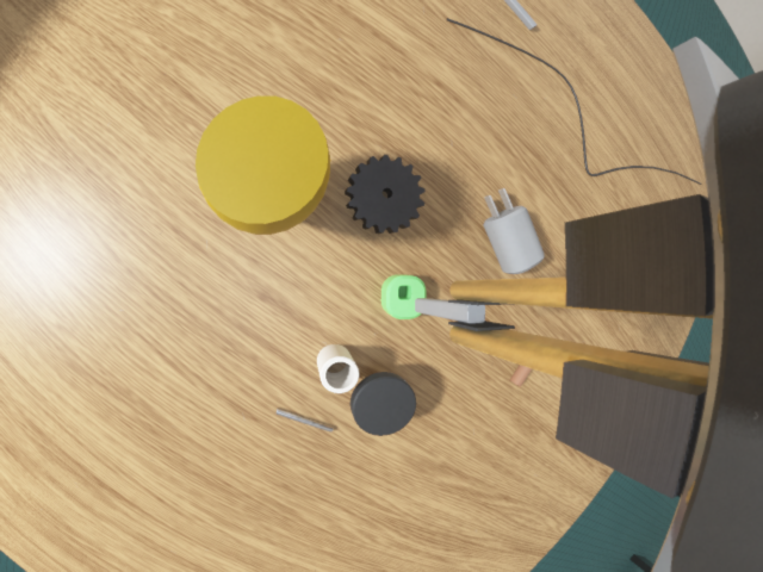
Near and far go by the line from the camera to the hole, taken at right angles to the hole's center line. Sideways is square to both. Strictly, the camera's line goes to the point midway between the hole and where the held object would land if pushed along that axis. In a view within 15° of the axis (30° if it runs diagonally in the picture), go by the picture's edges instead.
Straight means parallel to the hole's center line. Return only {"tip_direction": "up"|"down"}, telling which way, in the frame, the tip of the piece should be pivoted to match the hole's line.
{"tip_direction": "up"}

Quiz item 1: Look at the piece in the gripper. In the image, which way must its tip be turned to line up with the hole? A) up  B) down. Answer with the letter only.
A

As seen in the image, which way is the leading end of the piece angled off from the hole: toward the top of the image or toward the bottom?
bottom

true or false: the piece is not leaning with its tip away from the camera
false

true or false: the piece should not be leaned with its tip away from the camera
true

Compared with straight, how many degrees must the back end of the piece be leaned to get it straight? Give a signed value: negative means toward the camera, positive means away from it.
+2°

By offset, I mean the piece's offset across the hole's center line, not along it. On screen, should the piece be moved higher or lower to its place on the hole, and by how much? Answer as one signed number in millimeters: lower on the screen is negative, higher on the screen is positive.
+3 mm

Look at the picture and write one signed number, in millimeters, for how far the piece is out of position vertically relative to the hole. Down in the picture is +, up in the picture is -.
+3 mm

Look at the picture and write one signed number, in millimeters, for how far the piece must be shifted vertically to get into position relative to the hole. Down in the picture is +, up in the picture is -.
-3 mm
